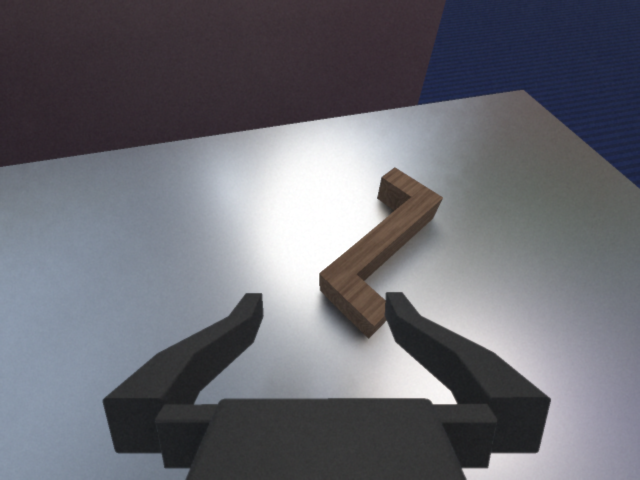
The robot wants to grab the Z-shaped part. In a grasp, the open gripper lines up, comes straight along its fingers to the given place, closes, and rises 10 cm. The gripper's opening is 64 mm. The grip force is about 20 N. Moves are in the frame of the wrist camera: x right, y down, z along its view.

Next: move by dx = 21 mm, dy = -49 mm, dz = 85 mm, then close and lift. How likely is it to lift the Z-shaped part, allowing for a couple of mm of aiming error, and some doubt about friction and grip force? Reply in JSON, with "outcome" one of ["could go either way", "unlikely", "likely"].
{"outcome": "unlikely"}

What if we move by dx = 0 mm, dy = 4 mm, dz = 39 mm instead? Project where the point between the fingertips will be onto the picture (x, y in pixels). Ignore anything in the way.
(323, 297)

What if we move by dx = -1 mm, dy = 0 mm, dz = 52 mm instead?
(320, 287)

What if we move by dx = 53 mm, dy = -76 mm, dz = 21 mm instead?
(412, 168)

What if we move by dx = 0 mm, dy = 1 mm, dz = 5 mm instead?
(323, 305)

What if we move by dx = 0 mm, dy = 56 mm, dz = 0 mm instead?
(323, 411)

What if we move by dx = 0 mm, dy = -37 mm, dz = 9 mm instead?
(323, 234)

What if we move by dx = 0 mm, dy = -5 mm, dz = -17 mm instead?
(324, 301)

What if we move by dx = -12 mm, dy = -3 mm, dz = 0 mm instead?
(300, 299)
